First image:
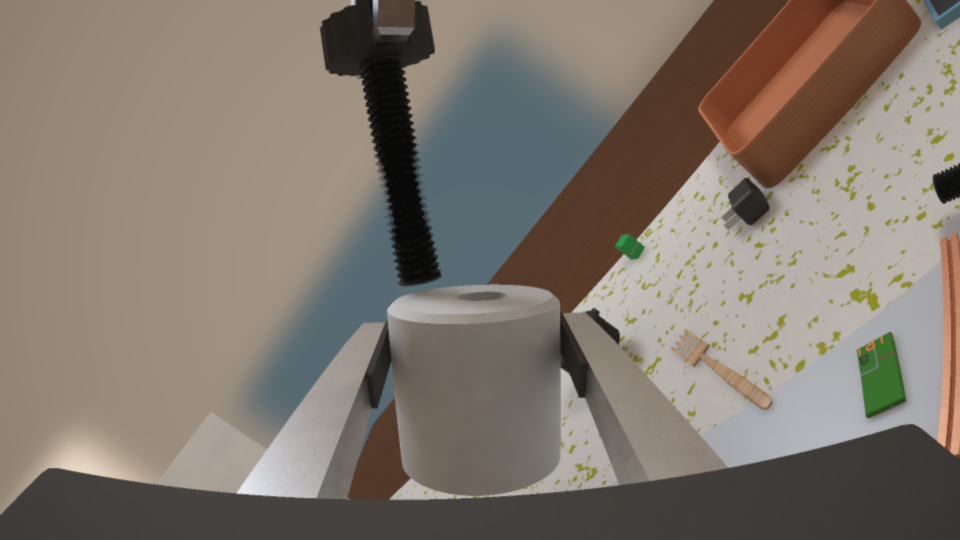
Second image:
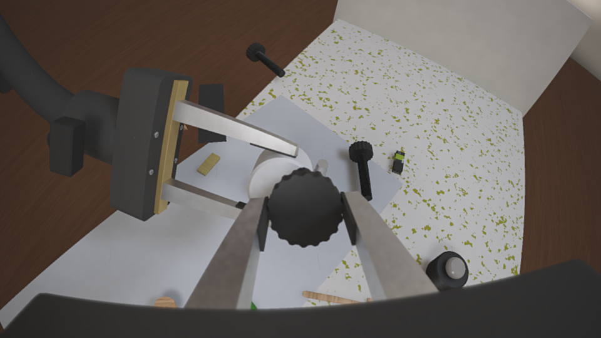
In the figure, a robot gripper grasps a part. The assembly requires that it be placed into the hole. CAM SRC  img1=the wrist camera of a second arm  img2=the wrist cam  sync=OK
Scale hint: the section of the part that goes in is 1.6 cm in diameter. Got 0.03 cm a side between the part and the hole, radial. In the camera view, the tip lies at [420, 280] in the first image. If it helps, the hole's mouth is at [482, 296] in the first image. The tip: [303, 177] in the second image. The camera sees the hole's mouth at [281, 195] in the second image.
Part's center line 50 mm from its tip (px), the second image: [304, 191]
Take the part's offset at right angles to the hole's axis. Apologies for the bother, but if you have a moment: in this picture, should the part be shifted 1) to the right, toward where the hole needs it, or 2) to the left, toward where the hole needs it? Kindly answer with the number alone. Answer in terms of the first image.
1
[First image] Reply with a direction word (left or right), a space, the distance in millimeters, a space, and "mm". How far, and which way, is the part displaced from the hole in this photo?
left 20.5 mm
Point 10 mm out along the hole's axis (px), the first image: [480, 265]
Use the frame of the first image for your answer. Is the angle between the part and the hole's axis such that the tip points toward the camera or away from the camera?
Away
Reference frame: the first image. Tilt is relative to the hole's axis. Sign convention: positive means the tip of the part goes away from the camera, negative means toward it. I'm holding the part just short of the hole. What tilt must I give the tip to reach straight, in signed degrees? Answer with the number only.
-2
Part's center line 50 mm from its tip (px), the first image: [393, 138]
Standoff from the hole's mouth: 4.3 mm
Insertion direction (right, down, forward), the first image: [0.05, 0.99, 0.12]
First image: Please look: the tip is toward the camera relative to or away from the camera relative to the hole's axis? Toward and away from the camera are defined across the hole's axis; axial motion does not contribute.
Away
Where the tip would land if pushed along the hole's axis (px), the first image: [421, 293]
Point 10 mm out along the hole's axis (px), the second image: [281, 200]
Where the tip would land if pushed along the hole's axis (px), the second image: [303, 175]
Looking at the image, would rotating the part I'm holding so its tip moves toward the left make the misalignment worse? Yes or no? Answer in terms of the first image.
No
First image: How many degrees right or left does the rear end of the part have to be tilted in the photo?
7° right.
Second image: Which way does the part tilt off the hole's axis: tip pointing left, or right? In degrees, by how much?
Right, 1 degree
